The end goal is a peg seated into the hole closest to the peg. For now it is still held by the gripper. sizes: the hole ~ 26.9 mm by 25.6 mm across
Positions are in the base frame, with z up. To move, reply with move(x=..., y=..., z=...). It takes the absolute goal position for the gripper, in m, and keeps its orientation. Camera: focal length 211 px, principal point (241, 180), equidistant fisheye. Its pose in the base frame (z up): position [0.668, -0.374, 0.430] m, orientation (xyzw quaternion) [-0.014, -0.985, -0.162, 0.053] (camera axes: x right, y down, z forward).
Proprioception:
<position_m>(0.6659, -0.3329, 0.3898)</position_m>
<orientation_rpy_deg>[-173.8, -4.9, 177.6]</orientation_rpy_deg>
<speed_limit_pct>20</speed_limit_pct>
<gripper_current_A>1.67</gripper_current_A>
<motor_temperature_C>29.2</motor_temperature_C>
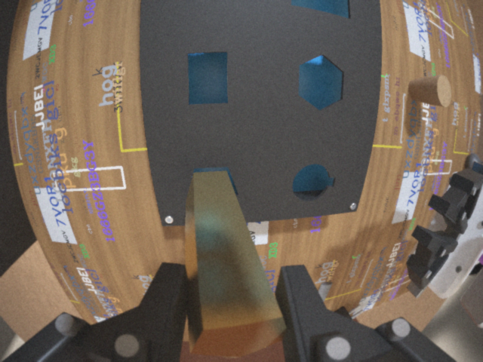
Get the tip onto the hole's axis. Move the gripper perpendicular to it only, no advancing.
move(x=0.6656, y=-0.3284, z=0.3893)
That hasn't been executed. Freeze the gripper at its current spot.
move(x=0.6659, y=-0.3329, z=0.3898)
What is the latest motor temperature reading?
29.2 C
